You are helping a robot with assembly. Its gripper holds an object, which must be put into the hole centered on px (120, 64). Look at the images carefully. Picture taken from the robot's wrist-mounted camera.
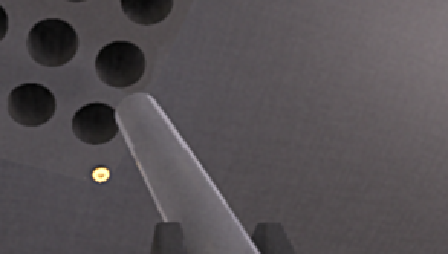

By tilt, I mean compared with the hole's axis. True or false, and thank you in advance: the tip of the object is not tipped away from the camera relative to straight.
False
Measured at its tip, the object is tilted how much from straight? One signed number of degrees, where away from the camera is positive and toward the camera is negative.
+2°
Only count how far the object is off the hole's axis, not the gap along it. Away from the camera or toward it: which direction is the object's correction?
Toward the camera.
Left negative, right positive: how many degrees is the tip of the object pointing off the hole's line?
-6°
